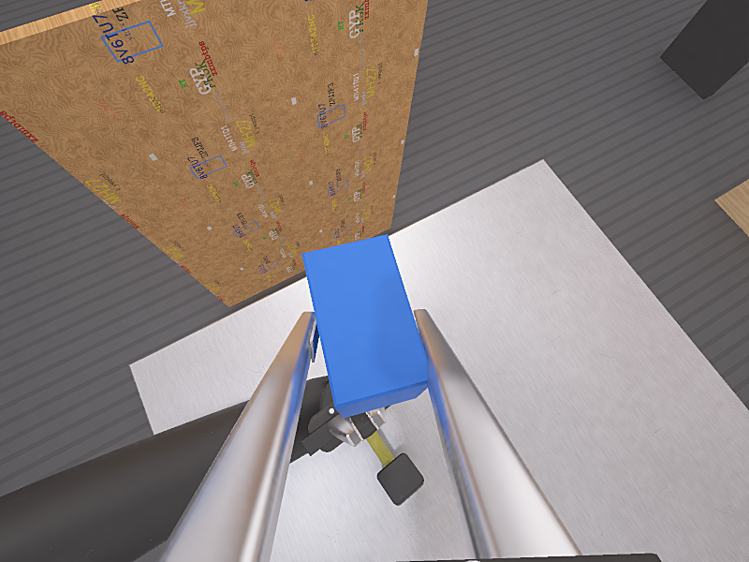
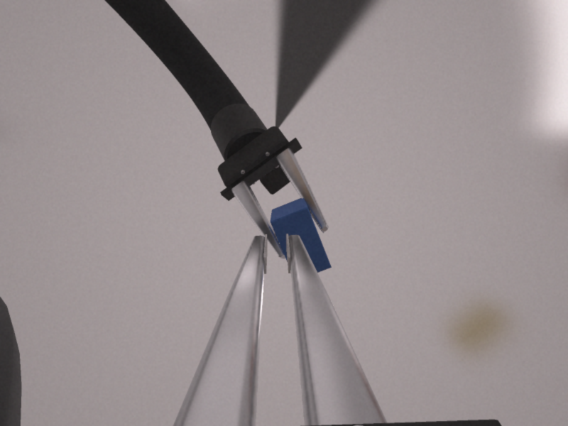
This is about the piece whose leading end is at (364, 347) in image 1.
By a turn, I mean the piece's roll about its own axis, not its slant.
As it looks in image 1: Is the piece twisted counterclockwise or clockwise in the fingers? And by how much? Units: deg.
Counterclockwise, 13 deg
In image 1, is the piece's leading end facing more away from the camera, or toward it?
Away
